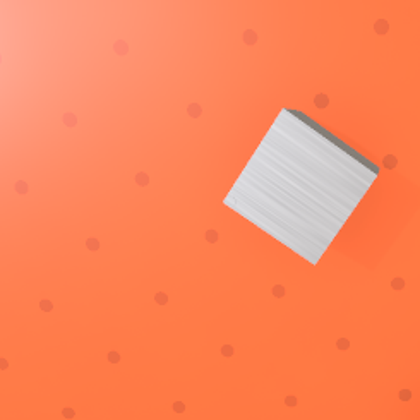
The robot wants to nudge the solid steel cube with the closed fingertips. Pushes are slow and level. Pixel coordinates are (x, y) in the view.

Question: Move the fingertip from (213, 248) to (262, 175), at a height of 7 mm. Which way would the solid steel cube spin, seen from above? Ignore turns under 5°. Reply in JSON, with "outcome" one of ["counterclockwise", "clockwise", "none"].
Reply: {"outcome": "clockwise"}

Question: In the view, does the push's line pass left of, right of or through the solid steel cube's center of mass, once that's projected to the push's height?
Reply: Left of it

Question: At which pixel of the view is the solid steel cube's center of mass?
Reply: (307, 183)

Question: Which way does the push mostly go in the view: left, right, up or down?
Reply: up
